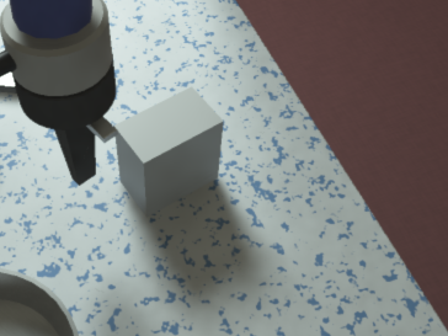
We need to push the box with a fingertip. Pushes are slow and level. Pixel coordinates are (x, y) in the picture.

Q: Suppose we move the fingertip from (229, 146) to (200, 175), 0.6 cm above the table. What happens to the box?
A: It slides, and turns clockwise by about 10° (seen from above).
